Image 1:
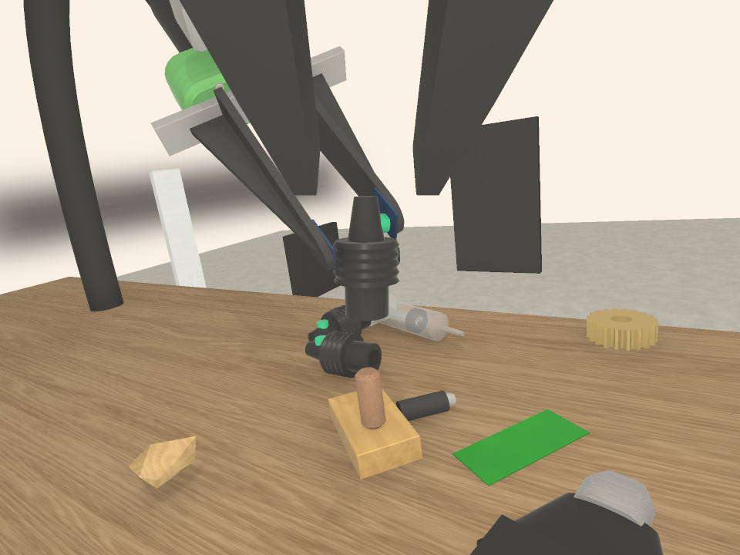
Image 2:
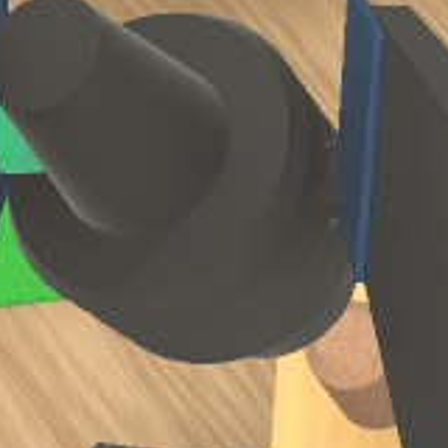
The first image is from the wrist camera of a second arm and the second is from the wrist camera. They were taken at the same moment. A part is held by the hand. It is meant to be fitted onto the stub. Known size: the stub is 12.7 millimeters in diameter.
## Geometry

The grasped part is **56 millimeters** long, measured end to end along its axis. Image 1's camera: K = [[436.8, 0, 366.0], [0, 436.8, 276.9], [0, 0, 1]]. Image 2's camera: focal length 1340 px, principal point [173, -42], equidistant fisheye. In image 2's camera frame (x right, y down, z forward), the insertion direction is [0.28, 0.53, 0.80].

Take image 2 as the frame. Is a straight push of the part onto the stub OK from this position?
No. Swing the part's rear end 7° right, pivoting on its lower end. Shift the part 4 mm right. Then slide it straight on.
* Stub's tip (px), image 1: [366, 371]
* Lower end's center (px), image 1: [367, 314]
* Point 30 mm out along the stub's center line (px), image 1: [359, 314]
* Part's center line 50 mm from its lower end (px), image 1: [365, 210]
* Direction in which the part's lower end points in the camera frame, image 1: [0.01, 0.98, 0.21]
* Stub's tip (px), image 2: [347, 340]
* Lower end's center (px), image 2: [271, 271]
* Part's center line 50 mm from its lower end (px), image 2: [75, 83]
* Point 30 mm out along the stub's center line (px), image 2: [304, 268]
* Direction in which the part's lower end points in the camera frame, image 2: [0.39, 0.51, 0.77]
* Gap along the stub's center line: 29 mm
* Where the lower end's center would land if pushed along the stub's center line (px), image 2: [318, 340]
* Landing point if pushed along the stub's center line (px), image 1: [374, 369]
